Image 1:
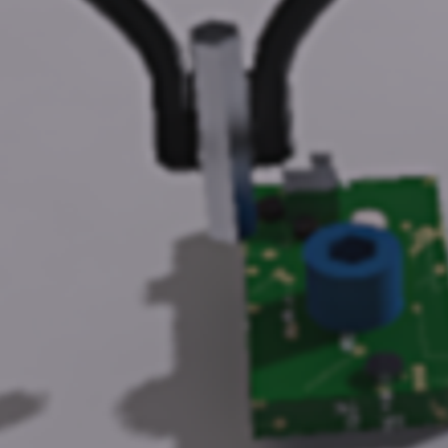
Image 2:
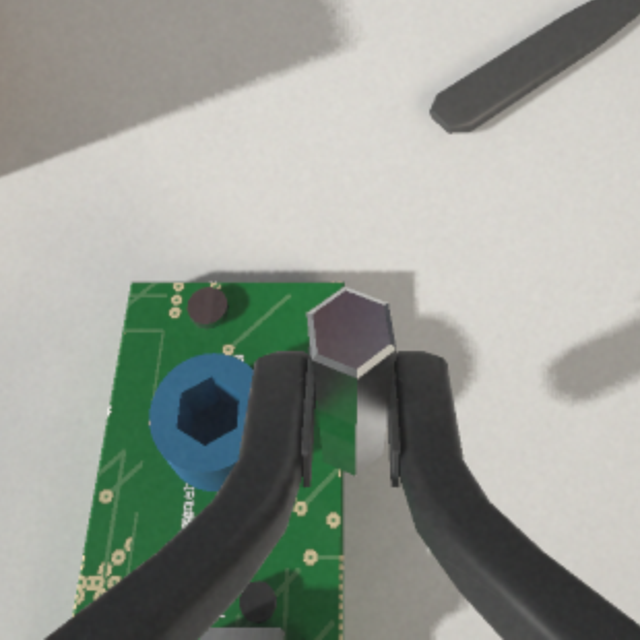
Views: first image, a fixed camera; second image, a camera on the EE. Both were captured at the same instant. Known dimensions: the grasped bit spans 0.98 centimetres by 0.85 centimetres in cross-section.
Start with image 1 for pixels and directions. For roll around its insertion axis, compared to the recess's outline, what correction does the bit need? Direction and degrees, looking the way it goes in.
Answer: Clockwise 7.6°
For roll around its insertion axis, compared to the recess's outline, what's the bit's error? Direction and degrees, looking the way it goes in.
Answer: Counterclockwise 7.6°
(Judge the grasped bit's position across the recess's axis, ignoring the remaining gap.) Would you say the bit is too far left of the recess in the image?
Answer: Yes
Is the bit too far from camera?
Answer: Yes
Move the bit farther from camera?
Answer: No
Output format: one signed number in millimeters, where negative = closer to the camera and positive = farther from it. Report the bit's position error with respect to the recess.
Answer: 5
